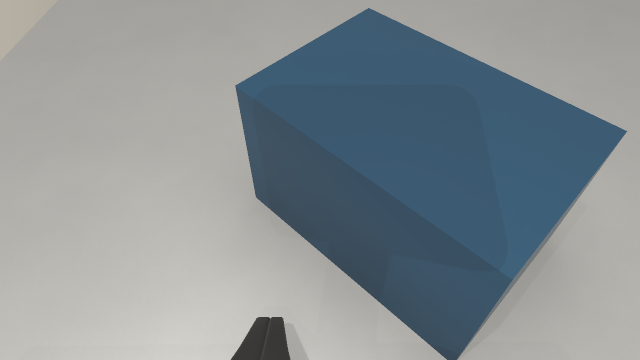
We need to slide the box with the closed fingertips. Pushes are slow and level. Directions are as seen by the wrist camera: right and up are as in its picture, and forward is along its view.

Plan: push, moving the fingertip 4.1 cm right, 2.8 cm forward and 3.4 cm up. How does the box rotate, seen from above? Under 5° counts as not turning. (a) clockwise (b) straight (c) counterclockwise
b

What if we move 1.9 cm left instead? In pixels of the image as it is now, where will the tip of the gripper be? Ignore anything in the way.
(208, 327)

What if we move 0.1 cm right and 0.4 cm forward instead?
(275, 322)
